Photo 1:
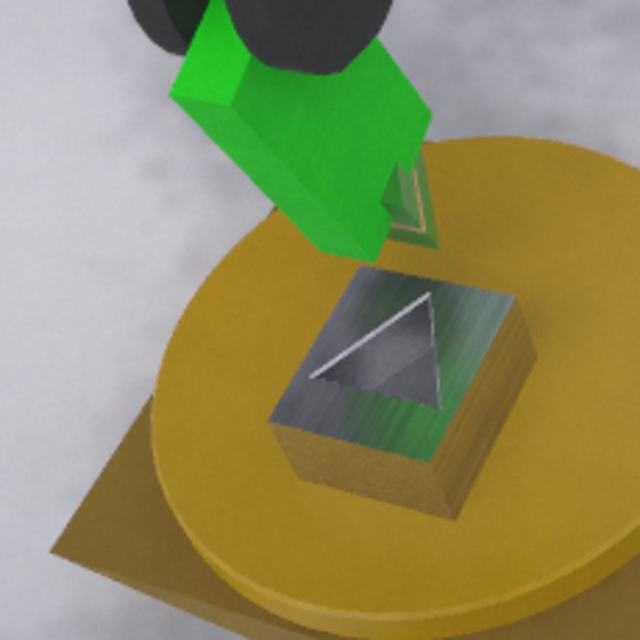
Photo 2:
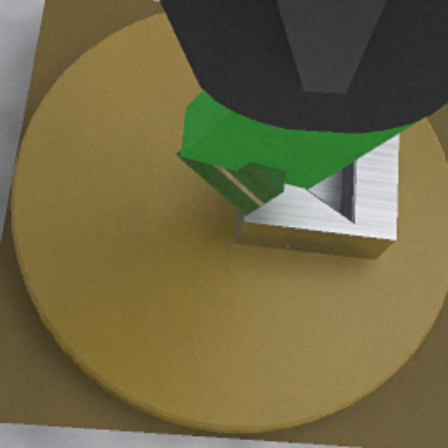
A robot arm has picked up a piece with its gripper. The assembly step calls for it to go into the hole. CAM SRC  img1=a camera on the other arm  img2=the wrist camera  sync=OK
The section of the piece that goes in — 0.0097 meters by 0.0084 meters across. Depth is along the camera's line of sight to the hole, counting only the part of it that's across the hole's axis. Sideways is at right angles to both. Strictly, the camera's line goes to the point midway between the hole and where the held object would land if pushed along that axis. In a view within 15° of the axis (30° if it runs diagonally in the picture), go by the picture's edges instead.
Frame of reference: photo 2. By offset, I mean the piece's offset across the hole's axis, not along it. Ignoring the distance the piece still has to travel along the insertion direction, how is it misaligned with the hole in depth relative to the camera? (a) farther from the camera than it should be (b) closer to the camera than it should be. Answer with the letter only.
b
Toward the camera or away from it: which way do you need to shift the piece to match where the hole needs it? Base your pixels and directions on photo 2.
Away
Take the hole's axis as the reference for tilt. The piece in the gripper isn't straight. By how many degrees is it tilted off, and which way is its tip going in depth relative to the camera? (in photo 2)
7°, tip toward the camera
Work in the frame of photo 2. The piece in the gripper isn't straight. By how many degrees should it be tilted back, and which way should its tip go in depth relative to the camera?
7°, tip away from the camera
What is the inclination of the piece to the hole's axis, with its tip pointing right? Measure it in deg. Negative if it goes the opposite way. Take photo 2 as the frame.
-15
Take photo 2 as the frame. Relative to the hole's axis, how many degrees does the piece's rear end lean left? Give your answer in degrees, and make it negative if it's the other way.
-15
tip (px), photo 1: (403, 213)
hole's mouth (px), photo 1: (392, 357)
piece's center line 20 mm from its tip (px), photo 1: (309, 101)
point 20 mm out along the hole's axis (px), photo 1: (322, 195)
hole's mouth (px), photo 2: (325, 167)
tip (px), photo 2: (224, 168)
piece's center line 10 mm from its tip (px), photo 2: (266, 135)
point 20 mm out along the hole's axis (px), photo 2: (374, 90)
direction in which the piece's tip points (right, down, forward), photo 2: [-0.52, 0.29, 0.80]
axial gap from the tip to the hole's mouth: 4.3 mm
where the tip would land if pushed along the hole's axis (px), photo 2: (219, 182)
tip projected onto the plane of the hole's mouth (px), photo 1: (416, 246)
